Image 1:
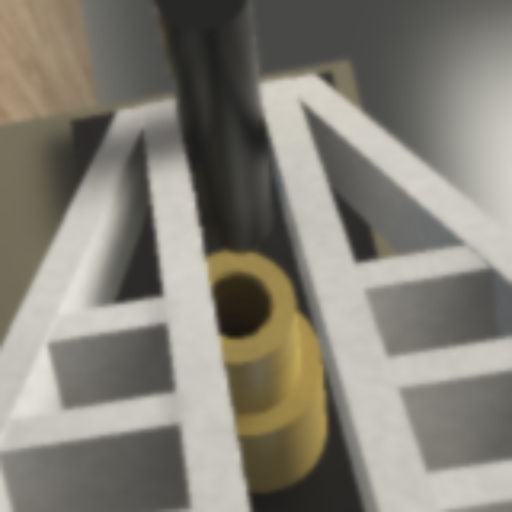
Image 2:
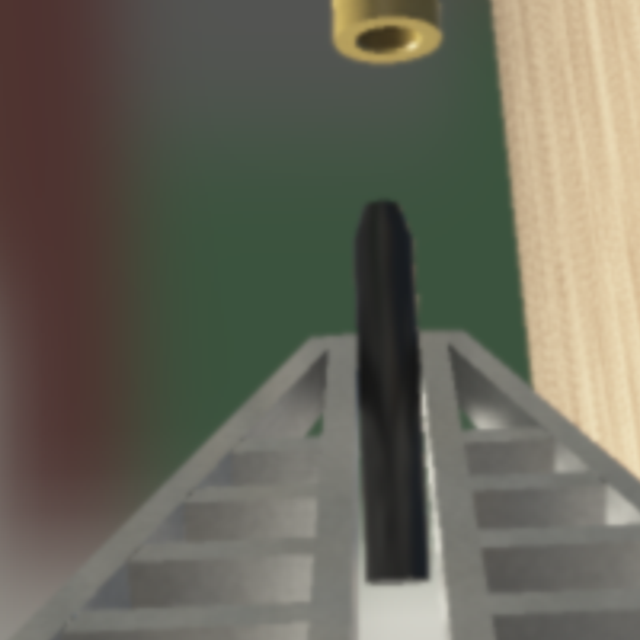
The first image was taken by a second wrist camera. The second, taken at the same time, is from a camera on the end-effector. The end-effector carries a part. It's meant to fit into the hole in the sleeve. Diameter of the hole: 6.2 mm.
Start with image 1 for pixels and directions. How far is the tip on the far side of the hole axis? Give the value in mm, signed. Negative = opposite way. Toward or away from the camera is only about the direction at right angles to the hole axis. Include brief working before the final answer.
Image 1: tip at [239, 233], hole at [234, 305]
Image 2: tip at [381, 206], hole at [388, 40]
Let g be the gap along the axis, d the offset away from image 1's camera, and s the offset to the right in image 1
s ≈ 1.4 mm
In image 1 it looks 5.6 mm out along the axis: 0.38 g + 0.92 d - 0.01 s = 5.6
In image 2 it looks 16.1 mm out along the axis: 0.91 g + 0.42 d - 0.01 s = 16.1
Solving: g = 18.4 mm, d = -1.5 mm
Final answer: -1.5
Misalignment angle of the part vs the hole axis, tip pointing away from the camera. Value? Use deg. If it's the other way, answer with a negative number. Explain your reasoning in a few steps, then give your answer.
If it were straight, the part would be seen about 25° from end-on
It's seen about 25° from end-on
Its rear end leans 25 - 25 = 0°
Final answer: 0
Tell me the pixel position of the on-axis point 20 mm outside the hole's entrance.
[217, 211]
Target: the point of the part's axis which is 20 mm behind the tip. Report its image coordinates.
[220, 113]
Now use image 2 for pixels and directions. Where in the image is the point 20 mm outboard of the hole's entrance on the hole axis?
[396, 225]
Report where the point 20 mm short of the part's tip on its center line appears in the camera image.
[390, 408]
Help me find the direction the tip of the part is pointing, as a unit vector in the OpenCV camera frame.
[-0.04, -0.94, 0.33]
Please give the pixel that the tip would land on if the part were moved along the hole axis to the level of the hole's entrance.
[374, 34]
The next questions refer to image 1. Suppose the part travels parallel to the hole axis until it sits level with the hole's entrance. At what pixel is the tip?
[253, 319]
